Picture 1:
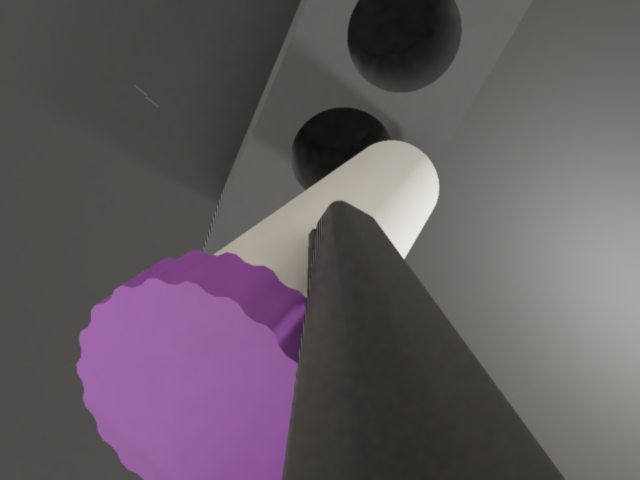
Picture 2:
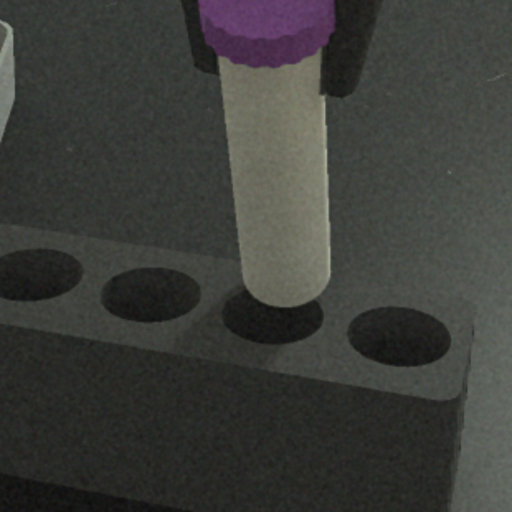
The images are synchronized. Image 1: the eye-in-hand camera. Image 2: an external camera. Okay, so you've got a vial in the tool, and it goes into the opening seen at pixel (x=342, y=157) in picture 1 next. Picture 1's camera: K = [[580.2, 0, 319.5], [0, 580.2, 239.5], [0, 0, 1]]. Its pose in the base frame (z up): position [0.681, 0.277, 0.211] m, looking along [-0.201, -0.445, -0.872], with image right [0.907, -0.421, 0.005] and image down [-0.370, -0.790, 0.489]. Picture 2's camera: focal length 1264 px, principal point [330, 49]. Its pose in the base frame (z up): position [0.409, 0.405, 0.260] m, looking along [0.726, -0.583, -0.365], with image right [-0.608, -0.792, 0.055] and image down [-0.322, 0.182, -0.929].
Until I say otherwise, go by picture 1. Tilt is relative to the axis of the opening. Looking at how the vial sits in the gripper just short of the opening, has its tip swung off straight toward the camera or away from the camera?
Its tip has swung 13° away from the camera.

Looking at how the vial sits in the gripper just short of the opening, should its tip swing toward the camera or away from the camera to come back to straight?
Its tip should swing 13° toward the camera.

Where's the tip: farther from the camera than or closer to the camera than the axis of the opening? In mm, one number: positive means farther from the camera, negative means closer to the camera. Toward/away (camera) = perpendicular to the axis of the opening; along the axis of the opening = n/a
10

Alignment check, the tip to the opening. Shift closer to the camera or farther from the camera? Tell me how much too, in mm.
closer, 10 mm

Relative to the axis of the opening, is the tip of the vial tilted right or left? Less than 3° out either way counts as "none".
right

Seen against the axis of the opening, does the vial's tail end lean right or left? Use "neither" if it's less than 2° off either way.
left
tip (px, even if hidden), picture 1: [393, 185]
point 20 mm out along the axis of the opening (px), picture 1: [345, 186]
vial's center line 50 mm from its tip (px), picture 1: [340, 242]
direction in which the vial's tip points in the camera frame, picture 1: [0.33, -0.32, 0.89]
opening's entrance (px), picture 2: [272, 314]
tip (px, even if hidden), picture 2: [286, 272]
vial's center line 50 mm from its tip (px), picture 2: [278, 161]
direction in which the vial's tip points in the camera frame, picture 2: [0.02, 0.73, 0.68]
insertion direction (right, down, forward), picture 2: [-0.06, 0.93, 0.37]
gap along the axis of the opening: 5 mm
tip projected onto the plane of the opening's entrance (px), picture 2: [286, 285]
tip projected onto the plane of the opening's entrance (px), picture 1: [391, 179]

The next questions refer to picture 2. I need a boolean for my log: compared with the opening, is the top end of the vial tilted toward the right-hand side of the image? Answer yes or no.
no

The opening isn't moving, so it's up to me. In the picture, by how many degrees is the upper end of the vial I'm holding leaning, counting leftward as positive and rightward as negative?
4°
